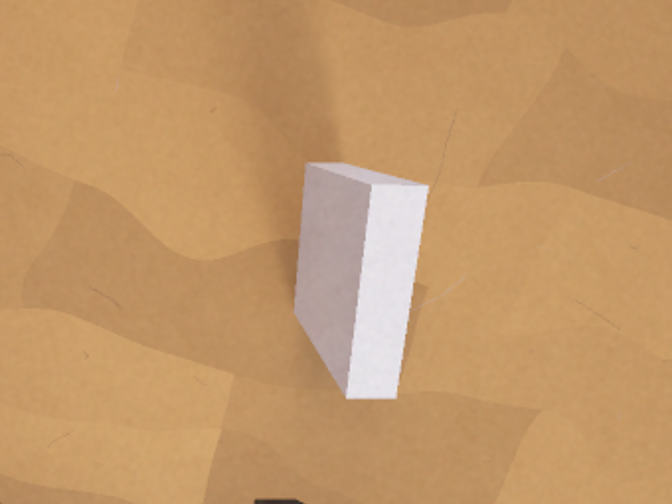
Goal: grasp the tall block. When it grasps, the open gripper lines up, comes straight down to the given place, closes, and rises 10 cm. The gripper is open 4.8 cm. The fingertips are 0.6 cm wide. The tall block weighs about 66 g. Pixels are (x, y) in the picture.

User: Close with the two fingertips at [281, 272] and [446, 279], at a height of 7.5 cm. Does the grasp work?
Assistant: Yes
